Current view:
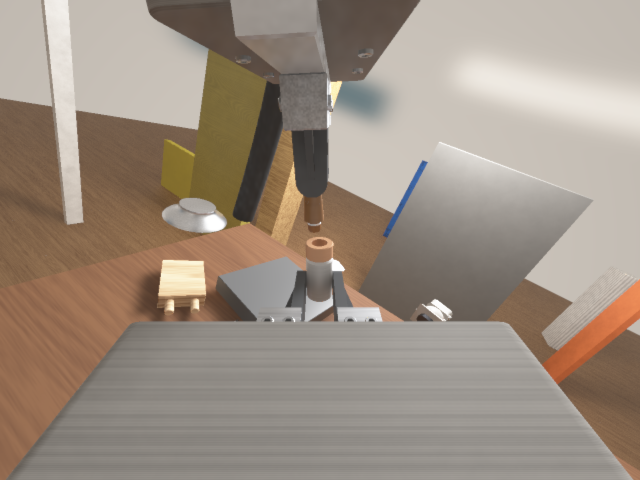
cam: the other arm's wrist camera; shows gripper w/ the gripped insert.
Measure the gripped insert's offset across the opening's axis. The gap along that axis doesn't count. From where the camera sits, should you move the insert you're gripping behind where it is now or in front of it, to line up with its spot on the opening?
In front

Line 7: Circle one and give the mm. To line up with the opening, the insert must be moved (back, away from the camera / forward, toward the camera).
Forward, toward the camera, 9.6 mm

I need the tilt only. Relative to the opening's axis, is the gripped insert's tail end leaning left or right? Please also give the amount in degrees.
Left, 2°
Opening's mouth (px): (319, 242)
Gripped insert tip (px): (314, 230)
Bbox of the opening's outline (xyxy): [311, 239, 327, 246]
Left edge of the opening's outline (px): (311, 242)
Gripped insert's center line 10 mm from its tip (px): (313, 212)
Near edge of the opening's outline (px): (319, 246)
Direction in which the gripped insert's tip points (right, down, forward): [0.03, 0.90, 0.43]
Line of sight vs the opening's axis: 63°
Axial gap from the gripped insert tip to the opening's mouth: 2.2 mm
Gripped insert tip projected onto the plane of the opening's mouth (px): (314, 234)
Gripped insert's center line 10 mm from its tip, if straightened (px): (314, 212)
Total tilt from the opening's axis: 2°
